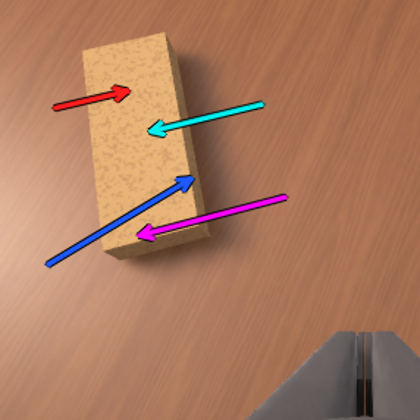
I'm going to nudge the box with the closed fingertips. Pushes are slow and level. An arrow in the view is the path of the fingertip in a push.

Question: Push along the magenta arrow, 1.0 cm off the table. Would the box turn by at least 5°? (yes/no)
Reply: yes
